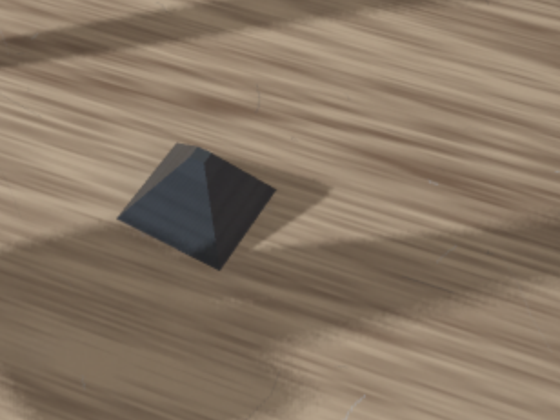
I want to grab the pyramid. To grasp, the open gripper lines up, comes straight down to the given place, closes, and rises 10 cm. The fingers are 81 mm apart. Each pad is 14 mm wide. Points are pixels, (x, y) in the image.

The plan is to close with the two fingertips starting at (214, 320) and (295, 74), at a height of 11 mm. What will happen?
It slips out as the fingers close.
